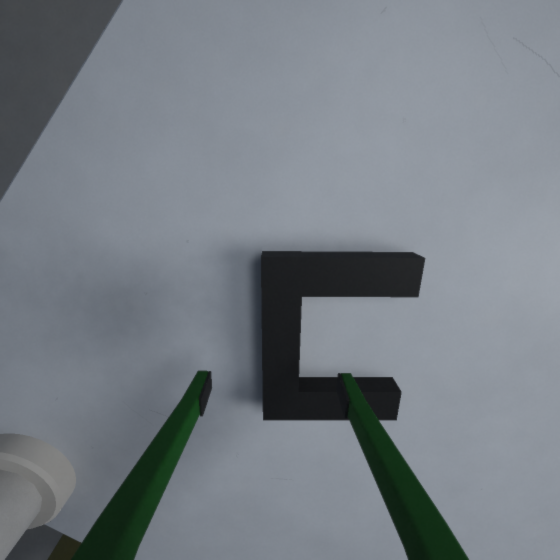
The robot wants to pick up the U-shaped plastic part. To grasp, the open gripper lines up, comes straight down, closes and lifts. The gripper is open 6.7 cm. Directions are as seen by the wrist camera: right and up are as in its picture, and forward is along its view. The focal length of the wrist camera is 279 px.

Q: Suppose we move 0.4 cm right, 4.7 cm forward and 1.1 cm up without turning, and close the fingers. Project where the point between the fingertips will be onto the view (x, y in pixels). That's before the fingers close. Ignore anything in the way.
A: (282, 340)

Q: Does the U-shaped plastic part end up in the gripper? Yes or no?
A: Yes

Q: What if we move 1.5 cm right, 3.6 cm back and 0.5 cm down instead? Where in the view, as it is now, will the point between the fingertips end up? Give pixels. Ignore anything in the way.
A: (309, 423)

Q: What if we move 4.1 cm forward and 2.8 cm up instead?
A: (275, 317)

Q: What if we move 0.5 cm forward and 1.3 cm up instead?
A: (275, 354)

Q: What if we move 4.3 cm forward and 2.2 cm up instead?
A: (275, 326)
